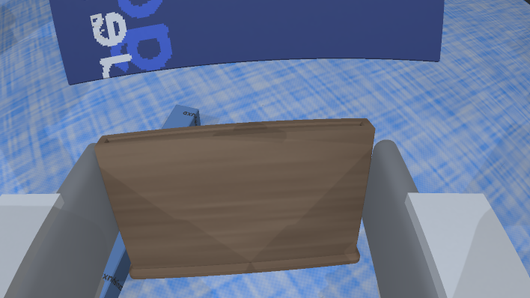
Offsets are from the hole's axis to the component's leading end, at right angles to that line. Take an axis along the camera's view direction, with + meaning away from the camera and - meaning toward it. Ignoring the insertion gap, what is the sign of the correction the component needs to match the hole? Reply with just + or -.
+
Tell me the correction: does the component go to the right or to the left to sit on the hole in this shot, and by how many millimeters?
To the left, 2 millimeters
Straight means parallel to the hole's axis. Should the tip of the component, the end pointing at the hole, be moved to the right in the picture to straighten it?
No
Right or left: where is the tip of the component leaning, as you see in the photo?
right
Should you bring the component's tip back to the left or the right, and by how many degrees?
The left, 3°
